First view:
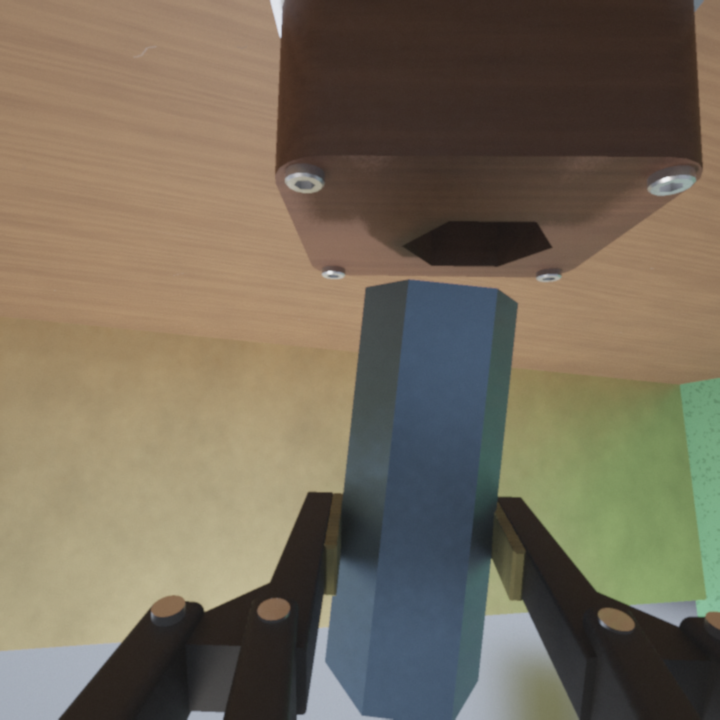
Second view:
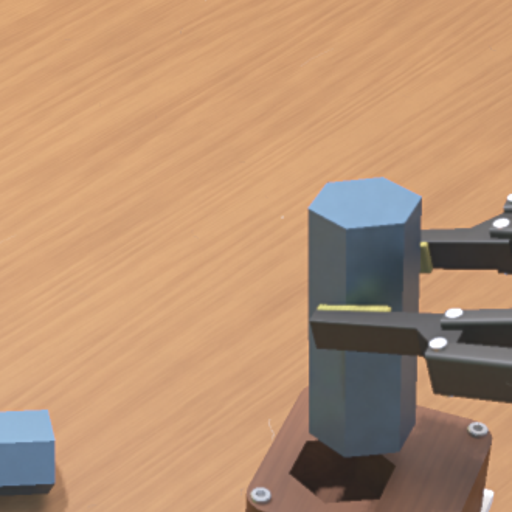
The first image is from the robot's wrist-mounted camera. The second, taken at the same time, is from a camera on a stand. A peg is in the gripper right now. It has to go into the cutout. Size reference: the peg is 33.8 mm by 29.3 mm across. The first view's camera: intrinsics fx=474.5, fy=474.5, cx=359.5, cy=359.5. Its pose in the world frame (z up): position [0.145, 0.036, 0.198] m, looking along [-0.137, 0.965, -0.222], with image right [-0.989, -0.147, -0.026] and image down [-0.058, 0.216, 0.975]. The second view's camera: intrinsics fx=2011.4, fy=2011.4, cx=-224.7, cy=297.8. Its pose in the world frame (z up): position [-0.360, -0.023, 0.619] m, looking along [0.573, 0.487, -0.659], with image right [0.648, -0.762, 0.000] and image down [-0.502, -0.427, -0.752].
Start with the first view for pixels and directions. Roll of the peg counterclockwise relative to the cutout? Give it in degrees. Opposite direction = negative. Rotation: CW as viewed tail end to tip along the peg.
-1
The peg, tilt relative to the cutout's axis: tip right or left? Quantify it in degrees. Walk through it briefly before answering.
Tip at [441, 295]
50 mm back along its center line: [417, 520]
If it were straight, that would be at [440, 528]
The difference has a component of 24.3 px left
At about 4.7 px/mm, that's 24.3 / 4.7 = 5.2 mm
Its tail end leans asin(5.2 / 50) = 6° that way, so its tip points right
So: right, 6 degrees
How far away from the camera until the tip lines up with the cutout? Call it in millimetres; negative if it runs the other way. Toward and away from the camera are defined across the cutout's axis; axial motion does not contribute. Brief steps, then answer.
The first view: tip at [441, 295], cutout at [476, 246]
The second view: tip at [362, 428], cutout at [342, 469]
Let g be the gap along the axis, d the offset away from the first view's camera, and s the offset to the right in the first view
s ≈ -7.7 mm
In the first view it looks 9.9 mm out along the axis: 0.95 g + 0.33 d + 0.01 s = 9.9
In the second view it looks 5.0 mm across the axis (right is positive): -1.0 d - 0.08 s = 5.0
Solving: g = 12.0 mm, d = -4.4 mm
So: 4.4
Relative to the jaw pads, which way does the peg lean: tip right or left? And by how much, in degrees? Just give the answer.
right, 5 degrees
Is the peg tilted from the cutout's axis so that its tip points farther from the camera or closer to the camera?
closer
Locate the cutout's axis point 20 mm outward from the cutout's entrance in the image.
[477, 333]
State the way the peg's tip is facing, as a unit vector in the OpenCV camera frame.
[0.11, -0.99, 0.01]
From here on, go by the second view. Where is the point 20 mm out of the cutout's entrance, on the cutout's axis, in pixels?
[346, 423]
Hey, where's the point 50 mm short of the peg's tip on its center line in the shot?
[363, 296]
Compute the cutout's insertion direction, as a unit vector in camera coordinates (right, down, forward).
[0.10, 0.79, 0.61]
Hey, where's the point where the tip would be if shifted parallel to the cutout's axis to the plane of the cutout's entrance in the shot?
[359, 456]
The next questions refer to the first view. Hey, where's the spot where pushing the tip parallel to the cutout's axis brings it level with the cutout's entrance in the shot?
[441, 242]
